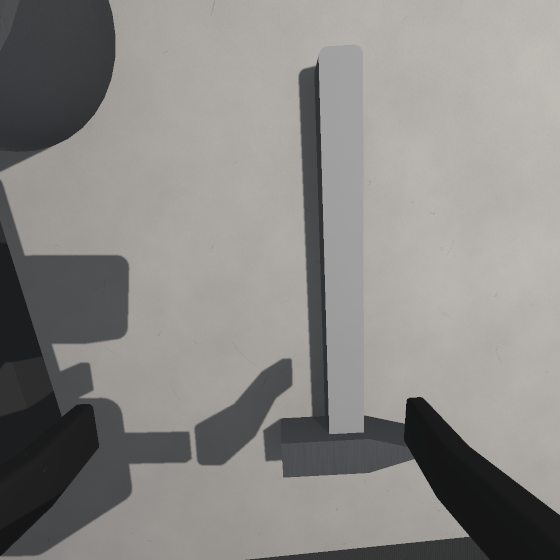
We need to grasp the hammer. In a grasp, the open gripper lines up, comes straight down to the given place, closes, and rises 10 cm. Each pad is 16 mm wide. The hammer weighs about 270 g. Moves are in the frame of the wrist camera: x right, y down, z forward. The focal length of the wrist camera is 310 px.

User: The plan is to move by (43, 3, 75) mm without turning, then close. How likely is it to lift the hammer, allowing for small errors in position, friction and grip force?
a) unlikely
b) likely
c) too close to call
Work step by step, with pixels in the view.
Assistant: Open fingertips: (252, 368) and (427, 365)
Their height above the table: 7 mm
Way in: clear.
The fingers overlap it by 9 mm from their tips.
Width at the pads: 19 mm
Once gripped, the pads press on it head-on.
Weight: about 270 g
Center of mass: (340, 421), 32 mm horizontally from the middle of where it's gripped
The pads can hold that.
Answer: b

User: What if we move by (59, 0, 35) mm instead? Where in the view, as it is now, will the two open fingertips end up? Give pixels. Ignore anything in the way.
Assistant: (279, 388) and (507, 384)

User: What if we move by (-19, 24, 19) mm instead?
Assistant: (76, 466) and (336, 461)
